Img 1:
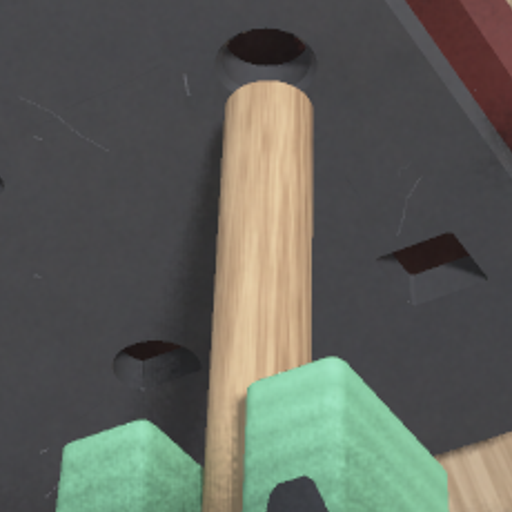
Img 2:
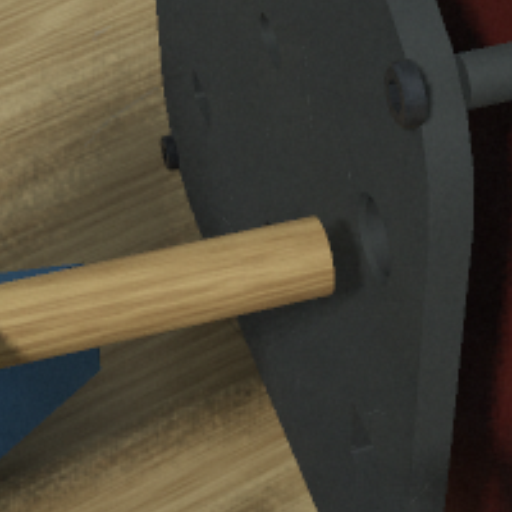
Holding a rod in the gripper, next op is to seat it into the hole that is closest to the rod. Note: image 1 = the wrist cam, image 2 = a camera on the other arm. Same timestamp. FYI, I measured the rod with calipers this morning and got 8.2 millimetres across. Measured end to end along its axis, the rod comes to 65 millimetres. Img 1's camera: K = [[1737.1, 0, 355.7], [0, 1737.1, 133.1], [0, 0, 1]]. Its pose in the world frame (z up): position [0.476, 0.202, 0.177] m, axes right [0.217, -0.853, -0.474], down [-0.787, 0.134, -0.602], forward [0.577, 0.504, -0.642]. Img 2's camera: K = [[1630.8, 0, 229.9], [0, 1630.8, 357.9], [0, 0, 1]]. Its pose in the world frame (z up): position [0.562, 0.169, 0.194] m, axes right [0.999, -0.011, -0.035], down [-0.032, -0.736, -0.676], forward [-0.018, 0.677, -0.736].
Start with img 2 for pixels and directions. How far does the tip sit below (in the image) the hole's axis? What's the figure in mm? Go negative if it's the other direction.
0.5
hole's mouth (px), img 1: (266, 65)
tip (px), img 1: (269, 112)
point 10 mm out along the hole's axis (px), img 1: (264, 141)
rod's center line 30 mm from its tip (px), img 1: (260, 377)
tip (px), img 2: (321, 255)
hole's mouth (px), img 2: (373, 238)
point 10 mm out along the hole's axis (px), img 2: (280, 260)
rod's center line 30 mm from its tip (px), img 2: (32, 319)
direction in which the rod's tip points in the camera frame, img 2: [0.96, -0.22, 0.16]
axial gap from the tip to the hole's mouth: 5.6 mm
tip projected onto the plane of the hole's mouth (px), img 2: (373, 243)
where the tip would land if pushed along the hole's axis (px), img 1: (269, 70)
